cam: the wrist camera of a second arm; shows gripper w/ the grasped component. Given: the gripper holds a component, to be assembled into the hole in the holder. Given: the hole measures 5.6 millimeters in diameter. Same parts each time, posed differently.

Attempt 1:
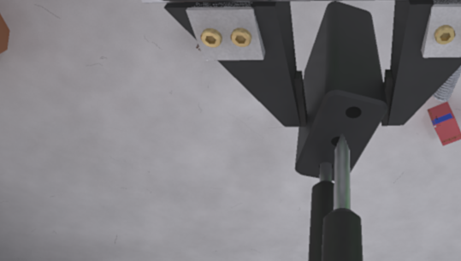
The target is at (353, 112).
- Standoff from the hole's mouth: 0.62 cm

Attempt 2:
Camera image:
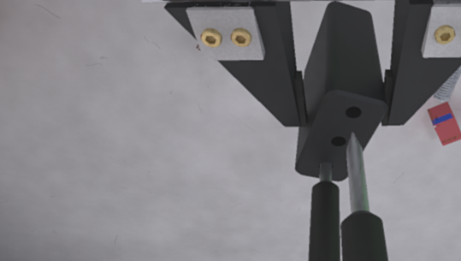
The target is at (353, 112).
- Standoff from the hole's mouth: 1.21 cm
